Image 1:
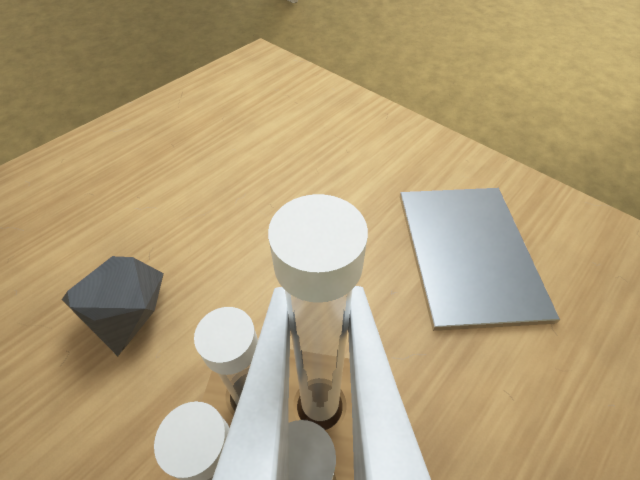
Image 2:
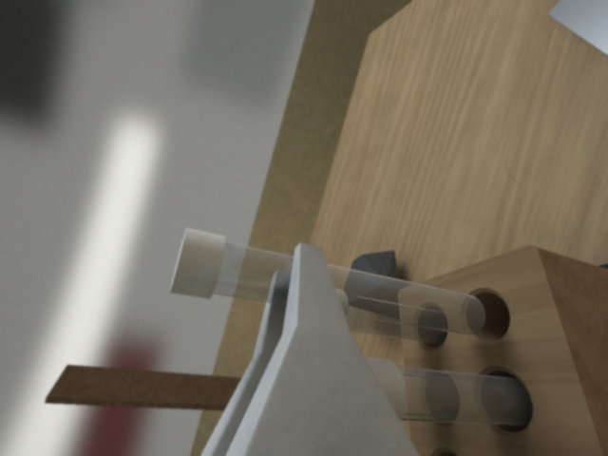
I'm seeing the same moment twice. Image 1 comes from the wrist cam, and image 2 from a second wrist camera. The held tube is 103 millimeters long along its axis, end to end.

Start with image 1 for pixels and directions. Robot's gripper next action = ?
It's lined up and straight, so guide it straight in.
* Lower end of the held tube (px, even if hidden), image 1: x=320, y=401
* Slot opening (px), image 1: x=319, y=405
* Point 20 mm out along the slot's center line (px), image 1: x=319, y=389
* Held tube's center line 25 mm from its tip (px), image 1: x=319, y=379
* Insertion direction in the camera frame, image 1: [0.00, 0.61, 0.79]
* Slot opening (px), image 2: x=483, y=315
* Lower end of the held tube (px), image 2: x=469, y=314
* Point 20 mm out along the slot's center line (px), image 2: x=443, y=307
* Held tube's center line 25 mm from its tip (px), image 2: x=415, y=304
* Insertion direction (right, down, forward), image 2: [0.91, 0.24, 0.33]
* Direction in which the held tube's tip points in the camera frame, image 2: [0.91, 0.24, 0.33]
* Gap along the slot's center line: 8 mm
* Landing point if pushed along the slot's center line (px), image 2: x=484, y=317
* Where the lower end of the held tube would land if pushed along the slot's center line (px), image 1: x=320, y=407
